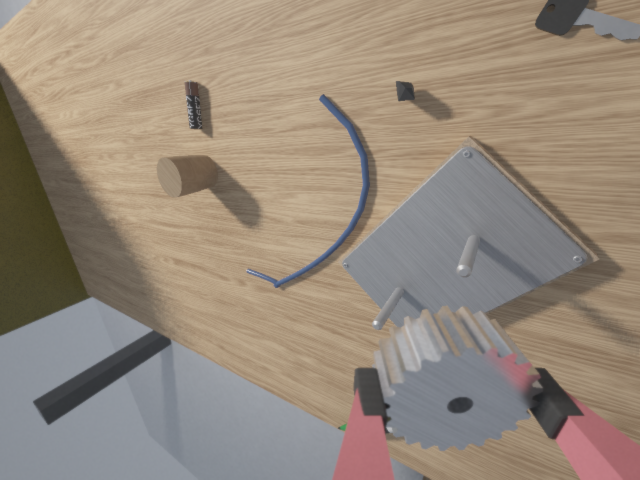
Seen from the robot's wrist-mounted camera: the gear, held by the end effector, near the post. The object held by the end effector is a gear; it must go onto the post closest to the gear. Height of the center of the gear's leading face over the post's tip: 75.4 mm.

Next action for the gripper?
Swing the gear's back end 32° left, pivoting on its leading end. Shift the gear 1.0 mm left and 0.9 mm to the near side. Then push it straight on.
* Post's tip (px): x=463, y=272
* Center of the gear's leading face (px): x=438, y=358
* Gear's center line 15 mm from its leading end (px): x=455, y=394
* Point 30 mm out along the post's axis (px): x=455, y=297
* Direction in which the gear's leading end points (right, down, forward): [0.00, -0.43, 0.90]
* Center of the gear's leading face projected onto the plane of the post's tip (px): x=464, y=274
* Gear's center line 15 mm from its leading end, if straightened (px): x=429, y=387
